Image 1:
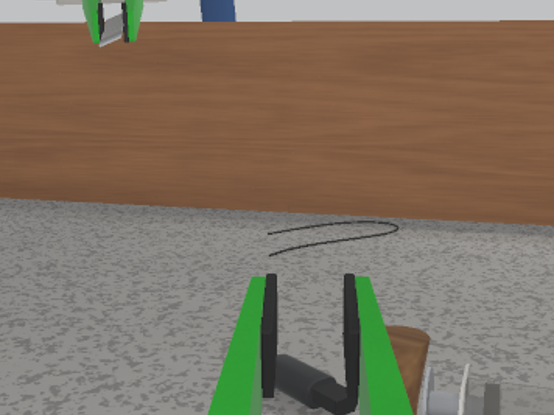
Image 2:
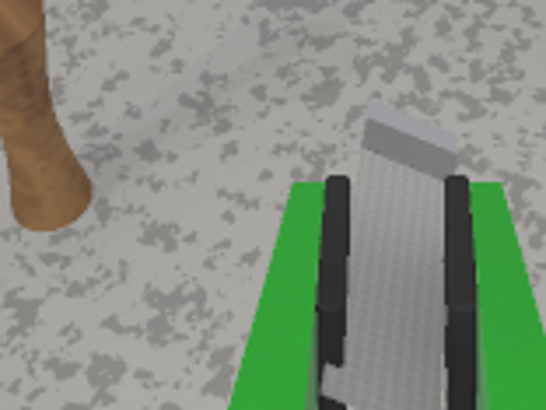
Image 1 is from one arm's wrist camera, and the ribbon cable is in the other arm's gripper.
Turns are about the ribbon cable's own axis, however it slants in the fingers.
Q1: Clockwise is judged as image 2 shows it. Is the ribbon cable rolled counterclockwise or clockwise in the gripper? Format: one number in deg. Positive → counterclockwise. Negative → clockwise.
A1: -23
